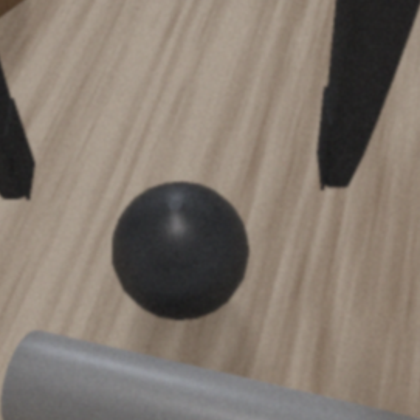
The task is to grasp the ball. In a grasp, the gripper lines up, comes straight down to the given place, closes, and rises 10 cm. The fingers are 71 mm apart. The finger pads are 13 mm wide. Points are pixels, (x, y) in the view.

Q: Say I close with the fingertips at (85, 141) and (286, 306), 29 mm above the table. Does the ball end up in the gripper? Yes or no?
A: No
